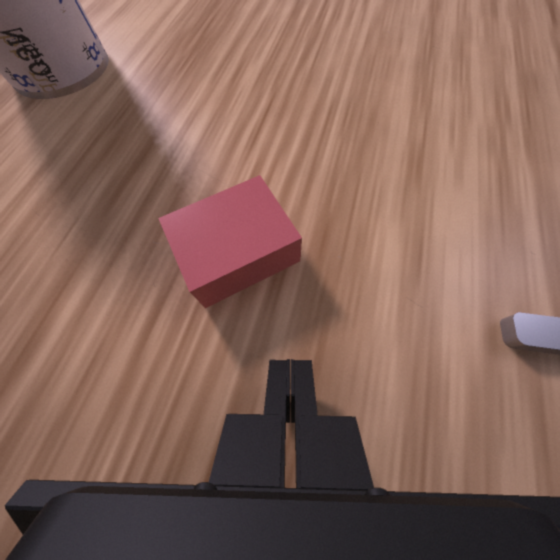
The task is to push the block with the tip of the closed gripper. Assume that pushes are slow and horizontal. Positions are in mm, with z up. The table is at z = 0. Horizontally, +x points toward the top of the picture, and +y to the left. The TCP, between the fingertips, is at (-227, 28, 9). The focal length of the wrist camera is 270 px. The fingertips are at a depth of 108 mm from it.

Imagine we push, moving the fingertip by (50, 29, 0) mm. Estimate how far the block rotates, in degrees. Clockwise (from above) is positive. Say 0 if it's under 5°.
25
